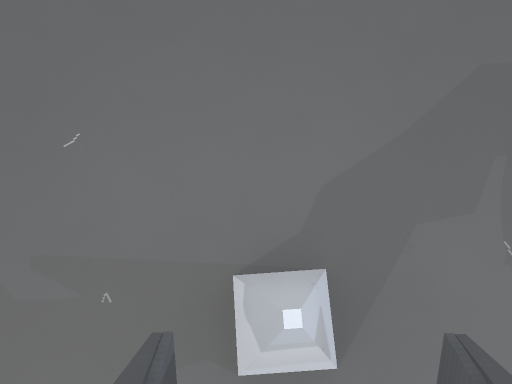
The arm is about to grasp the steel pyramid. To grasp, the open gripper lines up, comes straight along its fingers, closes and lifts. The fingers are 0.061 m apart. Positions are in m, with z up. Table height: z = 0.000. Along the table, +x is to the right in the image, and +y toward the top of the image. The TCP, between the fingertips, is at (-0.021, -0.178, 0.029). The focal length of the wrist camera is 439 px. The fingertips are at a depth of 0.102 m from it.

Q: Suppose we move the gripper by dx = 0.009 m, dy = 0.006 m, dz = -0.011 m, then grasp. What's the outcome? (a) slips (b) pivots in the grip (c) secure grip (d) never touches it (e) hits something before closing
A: c
